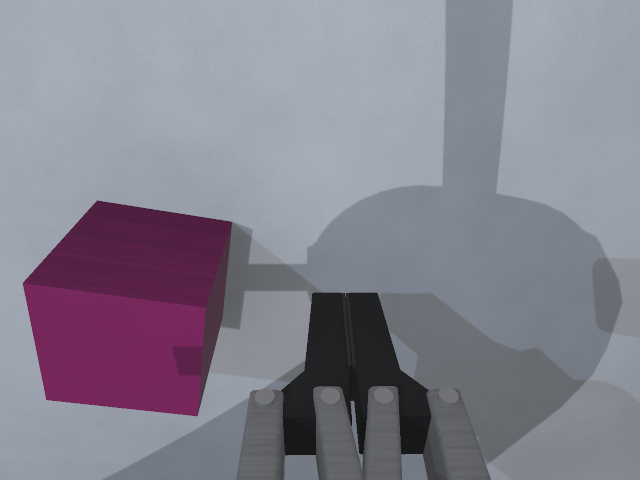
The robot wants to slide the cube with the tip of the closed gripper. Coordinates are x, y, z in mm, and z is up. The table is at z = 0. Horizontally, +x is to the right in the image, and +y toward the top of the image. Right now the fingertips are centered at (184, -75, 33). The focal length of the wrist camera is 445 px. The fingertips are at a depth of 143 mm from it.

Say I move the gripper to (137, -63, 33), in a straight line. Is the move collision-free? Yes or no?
No

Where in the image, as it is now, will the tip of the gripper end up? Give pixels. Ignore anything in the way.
(192, 279)

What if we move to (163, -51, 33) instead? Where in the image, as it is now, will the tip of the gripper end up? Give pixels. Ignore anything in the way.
(274, 246)
